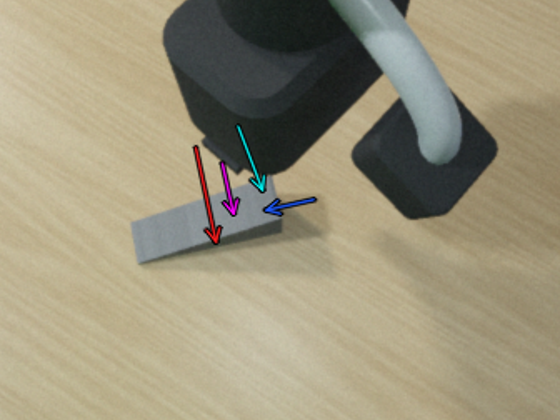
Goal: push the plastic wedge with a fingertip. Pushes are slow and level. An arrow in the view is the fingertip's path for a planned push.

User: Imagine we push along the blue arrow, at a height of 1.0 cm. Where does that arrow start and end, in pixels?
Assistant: From [314, 199] to [266, 210]

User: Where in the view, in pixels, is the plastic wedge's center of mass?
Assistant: [224, 219]

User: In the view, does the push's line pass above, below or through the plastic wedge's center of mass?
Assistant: Through it

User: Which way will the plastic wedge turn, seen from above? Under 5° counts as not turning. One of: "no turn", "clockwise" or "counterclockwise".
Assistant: no turn
